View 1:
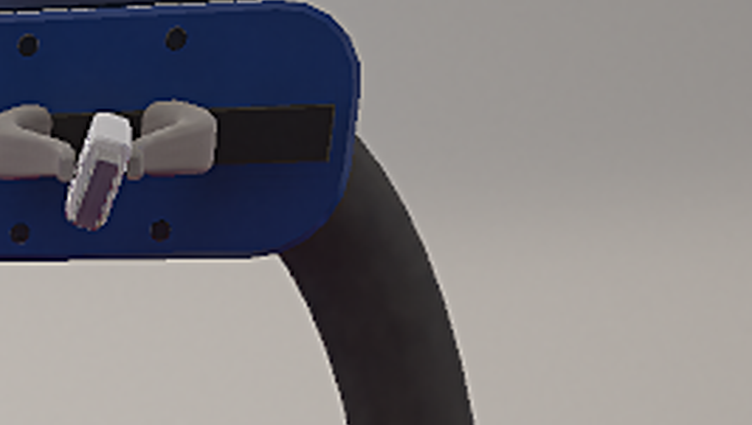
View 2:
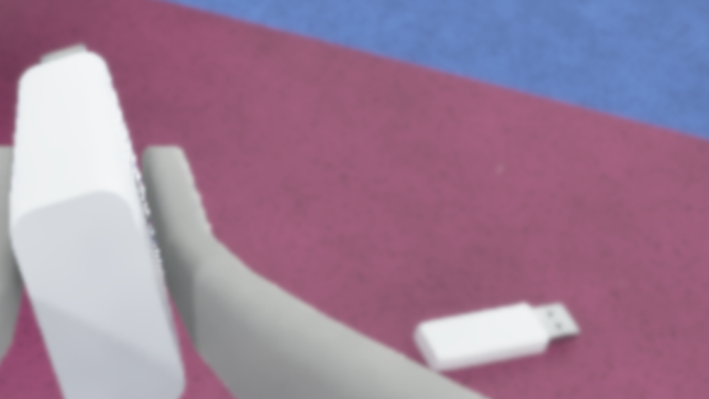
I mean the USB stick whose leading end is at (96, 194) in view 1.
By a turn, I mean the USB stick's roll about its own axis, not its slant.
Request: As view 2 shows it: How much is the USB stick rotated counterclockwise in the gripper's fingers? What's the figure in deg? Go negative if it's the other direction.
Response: 18
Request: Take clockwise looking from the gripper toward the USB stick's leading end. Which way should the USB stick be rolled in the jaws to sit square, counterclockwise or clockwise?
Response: Clockwise
